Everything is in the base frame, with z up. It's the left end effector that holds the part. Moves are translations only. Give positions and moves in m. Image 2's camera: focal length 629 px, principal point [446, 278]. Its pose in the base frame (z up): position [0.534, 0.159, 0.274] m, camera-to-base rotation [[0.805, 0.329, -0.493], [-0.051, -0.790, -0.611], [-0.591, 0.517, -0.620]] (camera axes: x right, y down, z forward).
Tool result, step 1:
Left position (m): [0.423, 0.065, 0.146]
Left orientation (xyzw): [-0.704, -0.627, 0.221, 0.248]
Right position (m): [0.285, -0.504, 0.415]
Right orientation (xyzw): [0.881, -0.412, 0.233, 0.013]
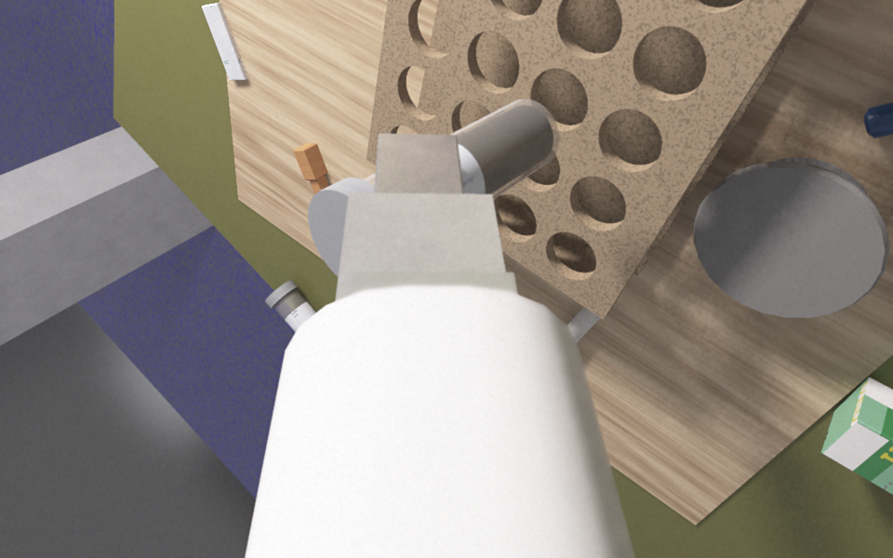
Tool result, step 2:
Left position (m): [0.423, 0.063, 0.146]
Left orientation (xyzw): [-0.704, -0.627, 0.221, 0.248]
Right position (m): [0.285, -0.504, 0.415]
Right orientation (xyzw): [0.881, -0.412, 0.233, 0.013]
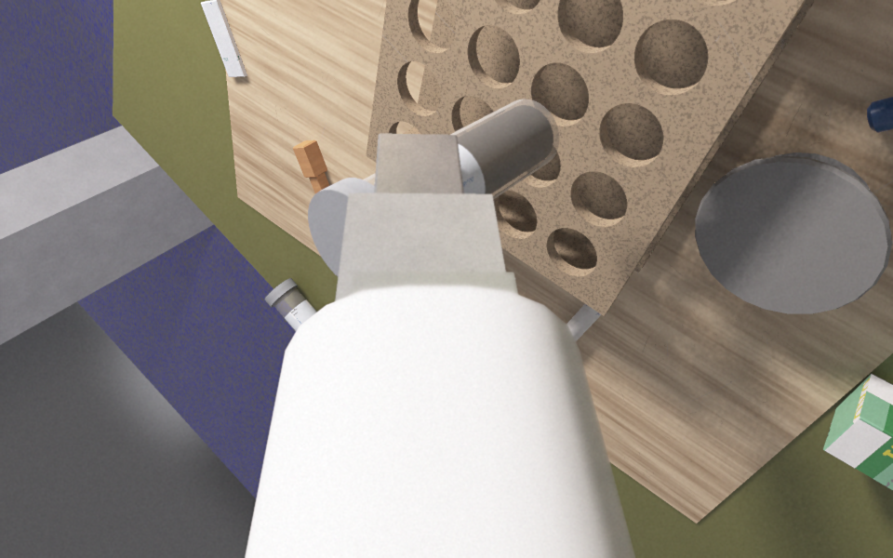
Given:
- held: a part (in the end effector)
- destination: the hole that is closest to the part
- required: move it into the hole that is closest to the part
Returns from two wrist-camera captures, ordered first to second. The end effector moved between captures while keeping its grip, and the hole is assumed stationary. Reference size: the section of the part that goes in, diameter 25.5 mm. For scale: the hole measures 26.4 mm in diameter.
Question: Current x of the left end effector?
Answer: 0.423
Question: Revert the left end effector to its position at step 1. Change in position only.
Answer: [0.000, 0.002, 0.000]
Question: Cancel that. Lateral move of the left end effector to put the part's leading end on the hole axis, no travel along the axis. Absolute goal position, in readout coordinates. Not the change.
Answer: [0.415, 0.063, 0.146]
